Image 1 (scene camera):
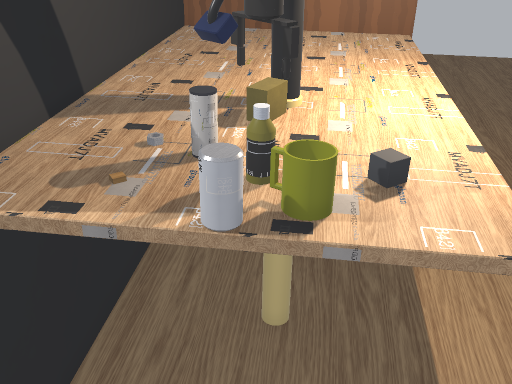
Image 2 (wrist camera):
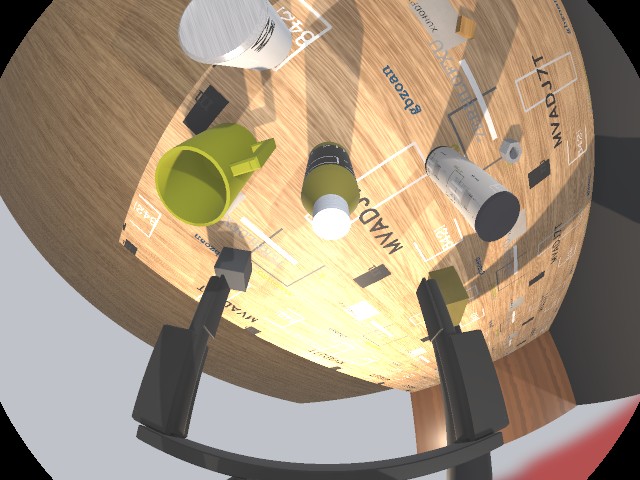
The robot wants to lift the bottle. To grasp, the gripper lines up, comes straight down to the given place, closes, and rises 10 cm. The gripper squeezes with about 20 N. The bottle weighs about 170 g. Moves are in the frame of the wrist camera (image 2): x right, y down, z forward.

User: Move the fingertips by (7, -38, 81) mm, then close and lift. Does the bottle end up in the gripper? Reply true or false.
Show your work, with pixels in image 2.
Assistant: Open fingertips: (271, 221) and (387, 223)
Their height above the table: 113 mm
Way in: clear.
The fingers overlap it by 27 mm from their tips.
They meet a corner or a slope.
That's too steep for friction to hold.
Answer: false
